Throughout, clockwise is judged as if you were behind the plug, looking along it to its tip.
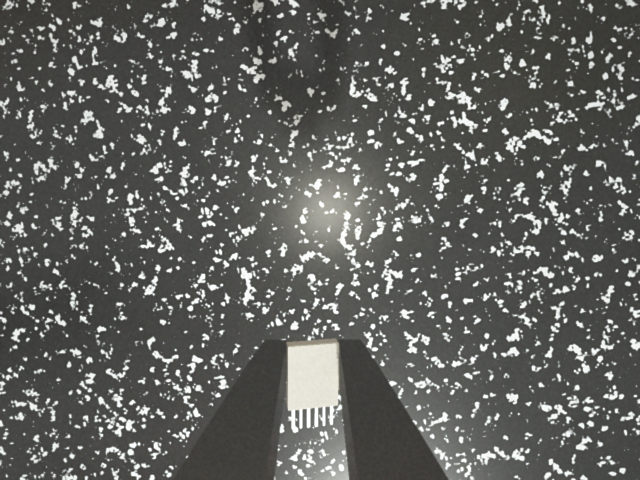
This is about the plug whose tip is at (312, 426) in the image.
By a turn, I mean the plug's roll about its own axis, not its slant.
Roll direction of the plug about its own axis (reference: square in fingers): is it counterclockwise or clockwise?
Counterclockwise
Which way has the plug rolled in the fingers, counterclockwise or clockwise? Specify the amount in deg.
11° counterclockwise
